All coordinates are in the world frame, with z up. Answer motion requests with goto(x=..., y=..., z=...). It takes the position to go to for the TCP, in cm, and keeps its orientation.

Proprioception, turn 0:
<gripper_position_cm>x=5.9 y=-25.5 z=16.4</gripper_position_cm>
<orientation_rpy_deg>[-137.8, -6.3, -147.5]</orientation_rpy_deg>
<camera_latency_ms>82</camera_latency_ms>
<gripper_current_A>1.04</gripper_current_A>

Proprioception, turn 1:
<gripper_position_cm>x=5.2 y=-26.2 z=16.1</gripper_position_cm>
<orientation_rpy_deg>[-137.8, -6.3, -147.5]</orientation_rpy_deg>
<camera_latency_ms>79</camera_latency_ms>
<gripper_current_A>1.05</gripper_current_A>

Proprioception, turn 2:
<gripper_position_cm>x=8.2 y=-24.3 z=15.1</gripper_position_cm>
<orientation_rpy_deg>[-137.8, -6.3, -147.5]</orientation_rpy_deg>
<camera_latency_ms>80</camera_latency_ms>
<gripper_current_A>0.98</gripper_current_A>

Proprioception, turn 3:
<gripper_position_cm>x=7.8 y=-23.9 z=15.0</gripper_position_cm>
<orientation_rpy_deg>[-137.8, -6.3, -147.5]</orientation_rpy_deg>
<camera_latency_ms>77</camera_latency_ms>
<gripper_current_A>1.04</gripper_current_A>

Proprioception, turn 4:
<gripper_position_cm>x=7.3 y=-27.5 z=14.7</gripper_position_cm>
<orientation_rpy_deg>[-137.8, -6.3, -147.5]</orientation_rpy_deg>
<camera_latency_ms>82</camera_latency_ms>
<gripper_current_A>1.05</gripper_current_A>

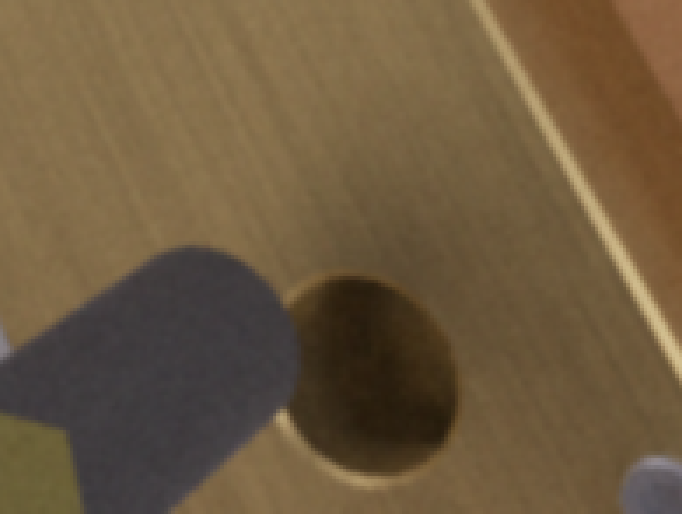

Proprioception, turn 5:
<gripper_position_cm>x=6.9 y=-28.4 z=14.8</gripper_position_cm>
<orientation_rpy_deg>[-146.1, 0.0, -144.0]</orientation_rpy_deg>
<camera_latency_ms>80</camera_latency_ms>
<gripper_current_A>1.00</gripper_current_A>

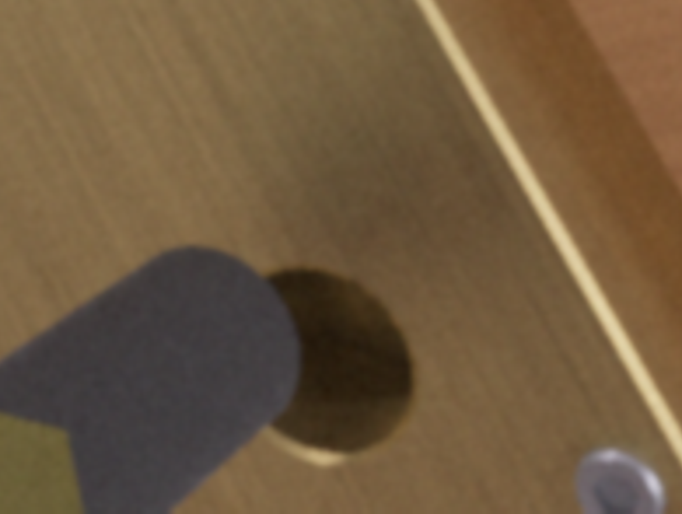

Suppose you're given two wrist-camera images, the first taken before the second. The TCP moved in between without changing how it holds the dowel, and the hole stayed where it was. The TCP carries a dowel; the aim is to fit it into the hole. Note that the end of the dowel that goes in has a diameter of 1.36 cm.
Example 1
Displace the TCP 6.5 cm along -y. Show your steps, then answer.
Now at x=6.9 y=-28.4 z=14.8
Move by x=0.0 y=-6.5 z=0.0
x: 6.9 + 0.0 = 6.9
y: -28.4 - 6.5 = -34.9
z: 14.8 + 0.0 = 14.8
So: goto(x=6.9, y=-34.9, z=14.8)
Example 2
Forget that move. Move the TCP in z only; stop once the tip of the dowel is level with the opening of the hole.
goto(x=6.9, y=-28.4, z=13.3)
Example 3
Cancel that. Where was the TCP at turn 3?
x=7.8 y=-23.9 z=15.0
